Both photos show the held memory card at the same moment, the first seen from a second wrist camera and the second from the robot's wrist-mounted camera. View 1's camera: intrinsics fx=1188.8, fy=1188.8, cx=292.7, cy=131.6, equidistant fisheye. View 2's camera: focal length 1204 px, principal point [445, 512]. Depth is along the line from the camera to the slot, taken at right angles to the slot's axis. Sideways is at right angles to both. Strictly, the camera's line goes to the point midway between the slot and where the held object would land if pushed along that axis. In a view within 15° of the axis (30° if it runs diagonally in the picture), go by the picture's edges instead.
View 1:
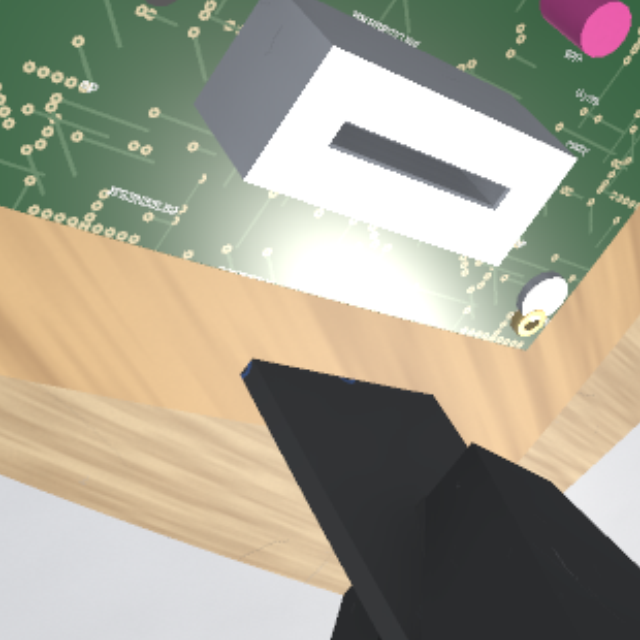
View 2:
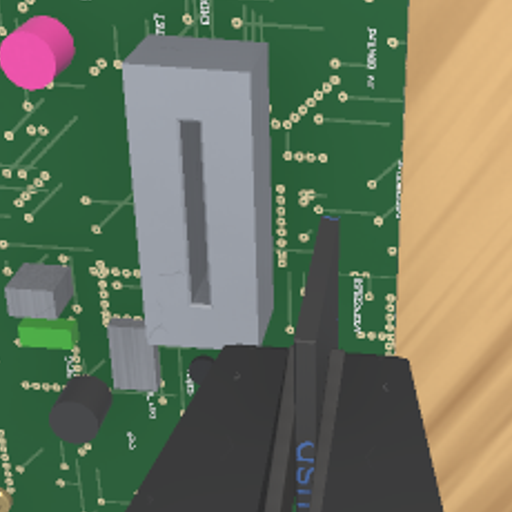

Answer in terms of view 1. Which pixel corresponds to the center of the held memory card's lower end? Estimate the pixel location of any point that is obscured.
[342, 384]
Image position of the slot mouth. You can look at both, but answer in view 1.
[425, 169]
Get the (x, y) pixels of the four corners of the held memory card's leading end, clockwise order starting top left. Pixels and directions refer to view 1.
[251, 356], [432, 393], [419, 407], [238, 373]
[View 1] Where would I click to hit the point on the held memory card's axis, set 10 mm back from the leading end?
[388, 461]
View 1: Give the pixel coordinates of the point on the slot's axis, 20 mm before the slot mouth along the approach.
[532, 292]
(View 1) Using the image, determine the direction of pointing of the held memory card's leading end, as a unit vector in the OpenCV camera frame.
[-0.39, -0.56, 0.73]
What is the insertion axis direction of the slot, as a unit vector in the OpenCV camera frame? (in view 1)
[-0.40, -0.53, 0.75]
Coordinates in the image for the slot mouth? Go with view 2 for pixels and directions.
[194, 217]
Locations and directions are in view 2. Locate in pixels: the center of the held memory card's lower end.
[329, 310]
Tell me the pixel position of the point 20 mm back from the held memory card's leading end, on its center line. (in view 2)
[315, 391]
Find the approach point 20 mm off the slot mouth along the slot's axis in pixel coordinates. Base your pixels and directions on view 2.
[159, 284]
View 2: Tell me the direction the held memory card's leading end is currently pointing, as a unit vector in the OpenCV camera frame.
[0.00, -0.57, 0.82]
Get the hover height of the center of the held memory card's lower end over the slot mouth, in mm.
13.0
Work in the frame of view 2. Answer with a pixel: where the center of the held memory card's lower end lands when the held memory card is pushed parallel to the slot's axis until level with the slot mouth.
[340, 267]
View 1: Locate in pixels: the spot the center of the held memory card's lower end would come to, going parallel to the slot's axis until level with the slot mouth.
[287, 298]
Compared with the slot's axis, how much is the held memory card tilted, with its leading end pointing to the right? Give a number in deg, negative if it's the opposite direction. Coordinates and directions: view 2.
-2
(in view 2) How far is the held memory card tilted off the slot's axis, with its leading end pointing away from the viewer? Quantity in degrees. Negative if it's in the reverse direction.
1
